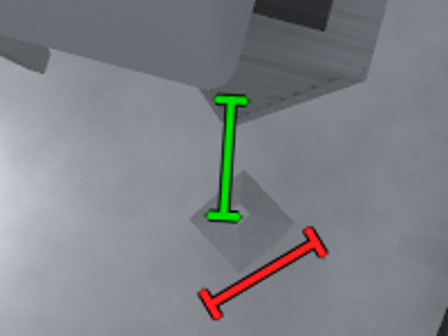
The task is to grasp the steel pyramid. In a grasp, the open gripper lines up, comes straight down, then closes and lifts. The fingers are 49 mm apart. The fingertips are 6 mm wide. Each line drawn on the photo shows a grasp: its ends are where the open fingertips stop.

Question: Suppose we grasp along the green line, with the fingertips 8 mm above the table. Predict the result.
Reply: A finger hits the steel pyramid on the way in.
